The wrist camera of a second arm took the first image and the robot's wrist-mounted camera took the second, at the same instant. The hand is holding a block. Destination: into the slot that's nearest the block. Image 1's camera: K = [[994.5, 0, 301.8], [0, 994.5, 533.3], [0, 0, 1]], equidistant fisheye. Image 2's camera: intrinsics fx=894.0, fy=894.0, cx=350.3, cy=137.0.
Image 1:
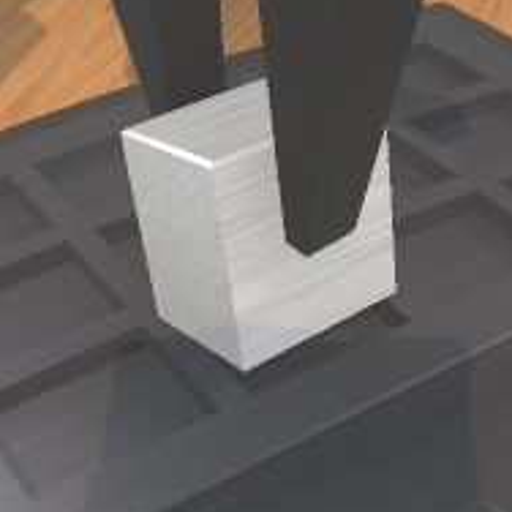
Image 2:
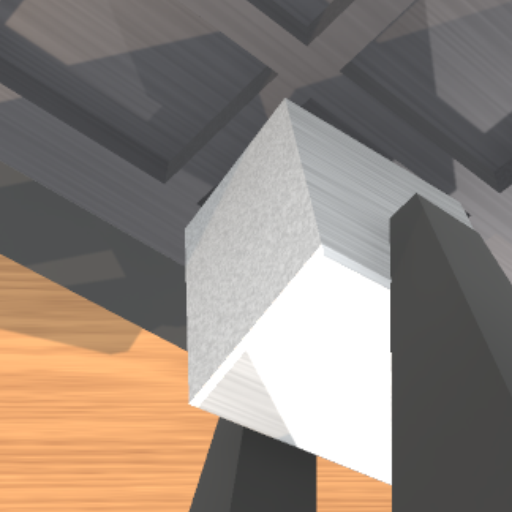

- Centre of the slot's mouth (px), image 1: [291, 315]
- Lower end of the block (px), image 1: [277, 306]
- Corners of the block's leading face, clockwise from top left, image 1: [165, 319], [303, 252], [390, 295], [245, 371]
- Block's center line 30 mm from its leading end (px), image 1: [253, 126]
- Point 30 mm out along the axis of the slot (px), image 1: [292, 152]
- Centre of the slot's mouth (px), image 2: [335, 209]
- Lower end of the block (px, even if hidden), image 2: [324, 212]
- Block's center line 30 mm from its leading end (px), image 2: [367, 370]
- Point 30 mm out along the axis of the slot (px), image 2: [345, 390]
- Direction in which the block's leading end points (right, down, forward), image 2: [-0.17, -0.48, 0.86]
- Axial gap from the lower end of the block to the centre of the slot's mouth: 2.7 mm
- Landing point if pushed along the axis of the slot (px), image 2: [324, 199]
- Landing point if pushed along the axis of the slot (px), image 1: [277, 320]

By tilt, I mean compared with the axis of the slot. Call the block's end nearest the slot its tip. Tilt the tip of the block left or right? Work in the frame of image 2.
Right

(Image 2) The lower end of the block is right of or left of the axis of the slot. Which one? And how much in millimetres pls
Left, 1.5 mm

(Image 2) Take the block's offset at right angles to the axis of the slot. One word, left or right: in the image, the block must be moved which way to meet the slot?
right

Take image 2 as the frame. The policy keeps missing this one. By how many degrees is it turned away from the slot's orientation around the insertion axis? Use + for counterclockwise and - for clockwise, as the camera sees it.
5°

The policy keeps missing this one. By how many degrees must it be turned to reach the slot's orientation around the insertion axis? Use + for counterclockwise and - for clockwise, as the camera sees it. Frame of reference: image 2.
-5°

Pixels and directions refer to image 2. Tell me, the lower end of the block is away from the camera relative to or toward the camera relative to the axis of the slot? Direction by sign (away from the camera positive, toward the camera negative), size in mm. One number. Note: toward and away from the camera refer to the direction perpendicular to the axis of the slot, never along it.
-2.0

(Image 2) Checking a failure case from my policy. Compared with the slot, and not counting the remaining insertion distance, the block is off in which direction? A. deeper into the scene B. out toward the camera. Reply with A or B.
B

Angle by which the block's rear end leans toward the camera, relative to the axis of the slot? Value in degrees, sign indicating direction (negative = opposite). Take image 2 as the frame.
8

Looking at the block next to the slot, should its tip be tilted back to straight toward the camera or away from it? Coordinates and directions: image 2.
Its tip should be tilted back toward the camera.
